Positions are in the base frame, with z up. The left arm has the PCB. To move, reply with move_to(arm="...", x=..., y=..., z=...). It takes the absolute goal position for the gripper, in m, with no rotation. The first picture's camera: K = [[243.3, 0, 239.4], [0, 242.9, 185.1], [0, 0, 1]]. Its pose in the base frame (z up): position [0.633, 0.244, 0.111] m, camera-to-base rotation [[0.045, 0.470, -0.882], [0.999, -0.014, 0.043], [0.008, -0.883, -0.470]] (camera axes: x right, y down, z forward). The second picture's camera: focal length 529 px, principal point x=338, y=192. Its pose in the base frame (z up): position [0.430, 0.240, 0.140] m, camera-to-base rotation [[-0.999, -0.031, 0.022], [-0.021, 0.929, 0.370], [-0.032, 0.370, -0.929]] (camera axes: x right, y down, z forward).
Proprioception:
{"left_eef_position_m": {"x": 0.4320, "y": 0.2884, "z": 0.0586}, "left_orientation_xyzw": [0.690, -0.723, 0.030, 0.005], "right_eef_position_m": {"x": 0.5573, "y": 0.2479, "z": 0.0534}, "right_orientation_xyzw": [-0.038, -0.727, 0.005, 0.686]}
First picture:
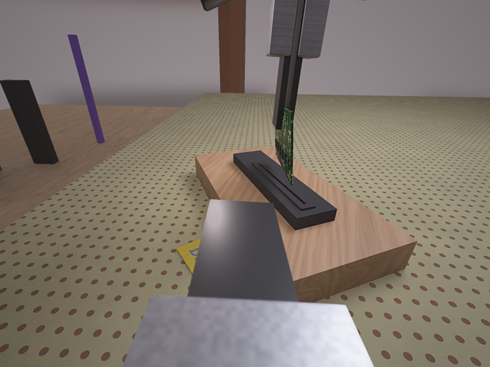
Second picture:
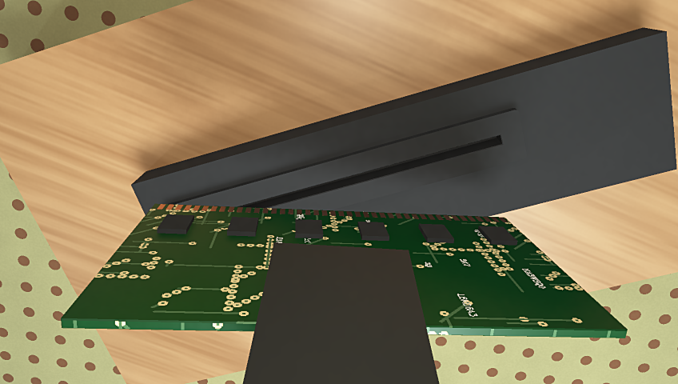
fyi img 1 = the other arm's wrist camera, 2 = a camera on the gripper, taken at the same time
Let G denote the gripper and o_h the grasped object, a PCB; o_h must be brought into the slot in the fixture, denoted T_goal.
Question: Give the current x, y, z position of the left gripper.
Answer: {"x": 0.4320, "y": 0.2884, "z": 0.0586}

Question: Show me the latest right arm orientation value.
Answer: [-0.038, -0.727, 0.005, 0.686]

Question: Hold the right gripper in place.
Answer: move_to(arm="right", x=0.5573, y=0.2479, z=0.0534)
